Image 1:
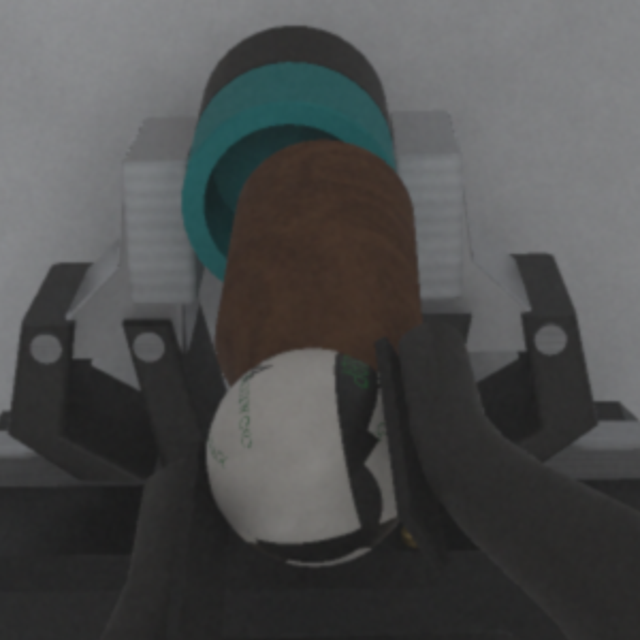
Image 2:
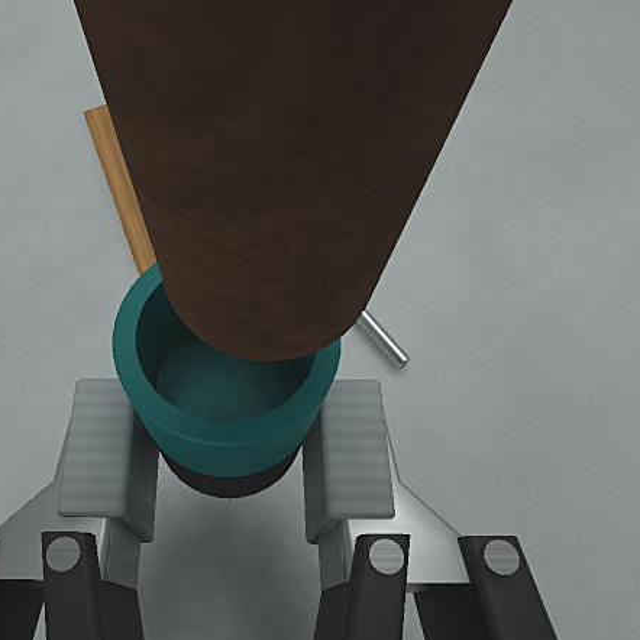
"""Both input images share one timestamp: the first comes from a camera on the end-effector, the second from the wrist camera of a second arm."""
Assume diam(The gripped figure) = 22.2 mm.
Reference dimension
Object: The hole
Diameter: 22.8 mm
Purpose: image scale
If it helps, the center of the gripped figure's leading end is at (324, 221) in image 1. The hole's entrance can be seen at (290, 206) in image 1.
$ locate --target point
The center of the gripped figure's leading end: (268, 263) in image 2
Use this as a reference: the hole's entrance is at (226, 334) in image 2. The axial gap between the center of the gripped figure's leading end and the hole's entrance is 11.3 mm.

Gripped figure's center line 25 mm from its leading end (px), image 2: (285, 17)
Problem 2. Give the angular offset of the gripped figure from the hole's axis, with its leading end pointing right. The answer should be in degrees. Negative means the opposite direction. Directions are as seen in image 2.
1
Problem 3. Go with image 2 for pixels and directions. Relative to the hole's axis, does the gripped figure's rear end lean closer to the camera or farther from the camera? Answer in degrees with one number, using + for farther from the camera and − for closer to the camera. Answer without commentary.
-3
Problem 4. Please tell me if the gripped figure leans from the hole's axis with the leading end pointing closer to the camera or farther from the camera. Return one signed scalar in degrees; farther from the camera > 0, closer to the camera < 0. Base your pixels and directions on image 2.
3
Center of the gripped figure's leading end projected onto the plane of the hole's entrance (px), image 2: (262, 318)
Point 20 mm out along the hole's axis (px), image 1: (287, 267)
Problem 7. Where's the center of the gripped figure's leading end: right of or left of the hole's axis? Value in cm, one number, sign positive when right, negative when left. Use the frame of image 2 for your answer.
0.44
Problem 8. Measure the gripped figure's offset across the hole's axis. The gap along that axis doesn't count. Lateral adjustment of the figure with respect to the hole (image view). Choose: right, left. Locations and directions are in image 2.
Left
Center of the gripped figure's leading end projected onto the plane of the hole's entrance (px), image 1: (324, 189)
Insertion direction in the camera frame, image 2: [0.00, 0.31, 0.95]
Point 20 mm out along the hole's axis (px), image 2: (223, 226)
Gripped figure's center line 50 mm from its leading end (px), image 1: (313, 445)
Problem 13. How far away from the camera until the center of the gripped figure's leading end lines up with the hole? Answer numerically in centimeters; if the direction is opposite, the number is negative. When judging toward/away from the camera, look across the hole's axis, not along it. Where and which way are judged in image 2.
-0.25
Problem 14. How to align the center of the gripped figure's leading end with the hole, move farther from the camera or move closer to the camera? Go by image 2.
Closer
